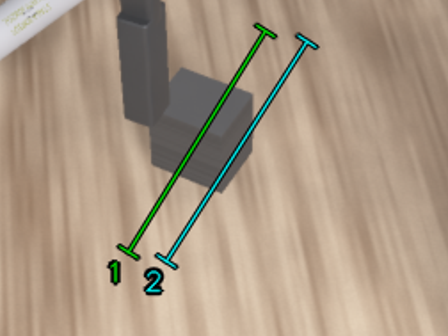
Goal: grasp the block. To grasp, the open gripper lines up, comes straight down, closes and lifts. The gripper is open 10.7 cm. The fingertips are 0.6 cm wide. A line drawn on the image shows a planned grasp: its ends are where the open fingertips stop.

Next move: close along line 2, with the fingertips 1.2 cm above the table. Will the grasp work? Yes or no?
Yes
